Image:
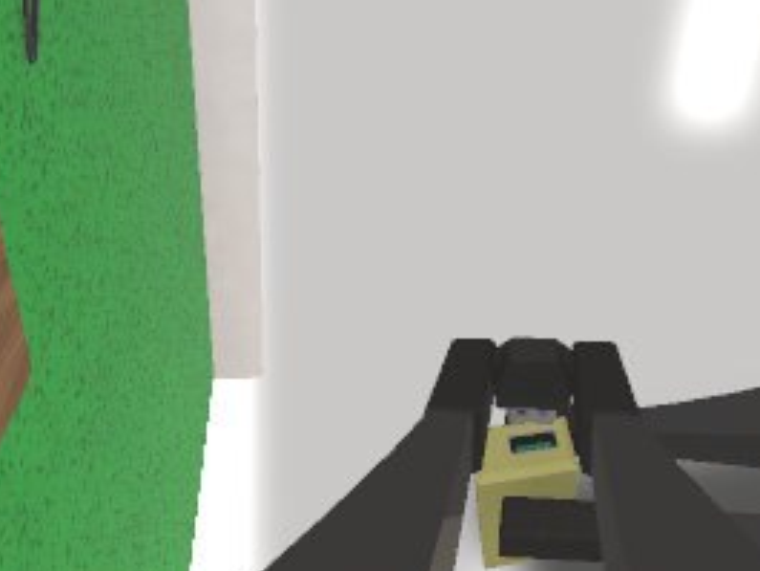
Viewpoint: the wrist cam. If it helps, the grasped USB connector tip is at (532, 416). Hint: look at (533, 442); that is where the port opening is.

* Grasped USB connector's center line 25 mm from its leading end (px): (533, 360)
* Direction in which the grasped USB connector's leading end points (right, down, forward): [-0.01, 0.70, 0.71]
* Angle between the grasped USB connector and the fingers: 56 degrees
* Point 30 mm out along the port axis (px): (534, 369)
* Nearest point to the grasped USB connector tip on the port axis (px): (533, 422)
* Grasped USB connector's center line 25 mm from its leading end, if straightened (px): (533, 352)
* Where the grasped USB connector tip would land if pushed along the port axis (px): (531, 436)
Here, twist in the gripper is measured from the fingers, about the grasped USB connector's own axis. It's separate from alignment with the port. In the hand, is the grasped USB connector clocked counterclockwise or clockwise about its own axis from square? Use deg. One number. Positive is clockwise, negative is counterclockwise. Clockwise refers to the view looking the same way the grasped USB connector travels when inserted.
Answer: 0
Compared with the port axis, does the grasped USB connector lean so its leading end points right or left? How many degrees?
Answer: 0 degrees
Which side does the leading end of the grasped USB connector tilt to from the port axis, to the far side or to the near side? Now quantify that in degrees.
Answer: Far side, 6 degrees
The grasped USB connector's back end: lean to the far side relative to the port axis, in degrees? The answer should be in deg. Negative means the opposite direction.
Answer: -6
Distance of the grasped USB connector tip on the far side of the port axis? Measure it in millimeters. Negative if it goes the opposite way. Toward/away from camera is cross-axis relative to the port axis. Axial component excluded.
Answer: +2
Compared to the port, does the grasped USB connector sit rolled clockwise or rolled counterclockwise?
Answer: Clockwise
